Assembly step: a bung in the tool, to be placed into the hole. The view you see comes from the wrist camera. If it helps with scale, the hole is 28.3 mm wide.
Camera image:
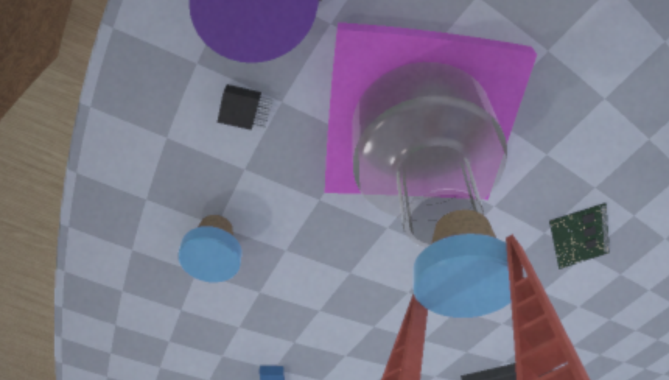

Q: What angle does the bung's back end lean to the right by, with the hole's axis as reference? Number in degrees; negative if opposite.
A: -6.8
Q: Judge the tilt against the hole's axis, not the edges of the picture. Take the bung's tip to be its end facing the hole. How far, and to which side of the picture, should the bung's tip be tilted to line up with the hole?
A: 6.8° to the left
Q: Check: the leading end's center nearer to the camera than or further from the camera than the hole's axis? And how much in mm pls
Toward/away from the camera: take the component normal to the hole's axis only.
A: 2.9 mm nearer
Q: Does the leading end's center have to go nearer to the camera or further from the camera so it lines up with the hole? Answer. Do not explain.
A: further
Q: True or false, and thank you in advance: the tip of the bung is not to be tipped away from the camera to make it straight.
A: False
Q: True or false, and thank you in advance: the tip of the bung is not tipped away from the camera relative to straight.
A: True
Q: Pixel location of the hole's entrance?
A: (443, 221)
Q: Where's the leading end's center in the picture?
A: (462, 228)
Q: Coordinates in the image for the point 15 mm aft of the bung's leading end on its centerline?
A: (465, 259)
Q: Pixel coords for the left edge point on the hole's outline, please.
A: (410, 229)
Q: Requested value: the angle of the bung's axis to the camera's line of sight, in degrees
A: 49.2
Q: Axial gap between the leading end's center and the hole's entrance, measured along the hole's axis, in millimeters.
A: 9.5 mm
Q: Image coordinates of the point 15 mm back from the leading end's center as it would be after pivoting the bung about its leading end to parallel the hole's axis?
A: (469, 256)
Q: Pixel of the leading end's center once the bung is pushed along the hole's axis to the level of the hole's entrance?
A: (458, 212)
